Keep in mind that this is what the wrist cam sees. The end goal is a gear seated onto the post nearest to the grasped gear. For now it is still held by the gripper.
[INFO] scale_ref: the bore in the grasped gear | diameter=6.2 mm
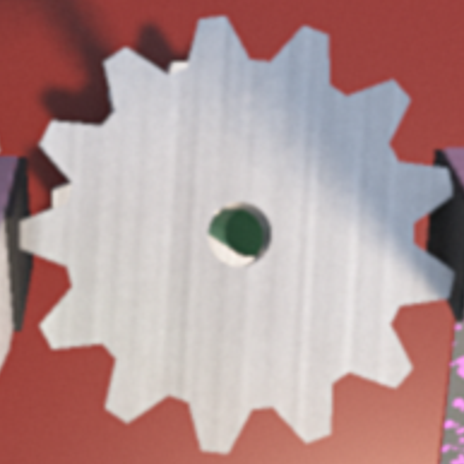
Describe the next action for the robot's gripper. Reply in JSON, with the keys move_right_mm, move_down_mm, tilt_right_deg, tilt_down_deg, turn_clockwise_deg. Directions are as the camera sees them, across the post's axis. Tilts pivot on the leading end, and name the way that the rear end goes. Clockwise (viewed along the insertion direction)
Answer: {"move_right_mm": 2.2, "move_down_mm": -0.3, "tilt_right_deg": 5, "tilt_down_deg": 7, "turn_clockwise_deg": 0}

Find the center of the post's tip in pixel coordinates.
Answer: (250, 232)

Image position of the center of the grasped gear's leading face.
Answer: (234, 237)

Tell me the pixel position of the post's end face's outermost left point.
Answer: (224, 232)

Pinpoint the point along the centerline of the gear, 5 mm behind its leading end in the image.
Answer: (237, 235)

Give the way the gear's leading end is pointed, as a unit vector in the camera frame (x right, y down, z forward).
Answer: [-0.03, 0.02, 1.00]

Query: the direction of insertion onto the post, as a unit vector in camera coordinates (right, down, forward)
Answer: [-0.11, -0.10, 0.99]

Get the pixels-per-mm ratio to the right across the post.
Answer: 9.3

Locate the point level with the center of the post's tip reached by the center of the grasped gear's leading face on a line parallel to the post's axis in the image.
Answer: (229, 234)

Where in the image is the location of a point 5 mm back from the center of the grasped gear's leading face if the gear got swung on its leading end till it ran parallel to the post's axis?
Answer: (241, 241)
